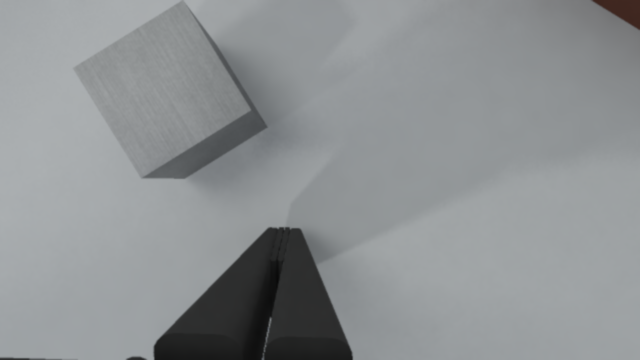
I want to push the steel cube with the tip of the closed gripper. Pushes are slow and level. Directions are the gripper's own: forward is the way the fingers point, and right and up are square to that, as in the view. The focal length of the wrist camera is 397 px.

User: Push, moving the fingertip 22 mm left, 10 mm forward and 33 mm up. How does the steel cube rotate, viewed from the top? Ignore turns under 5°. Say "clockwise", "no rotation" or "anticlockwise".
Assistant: no rotation
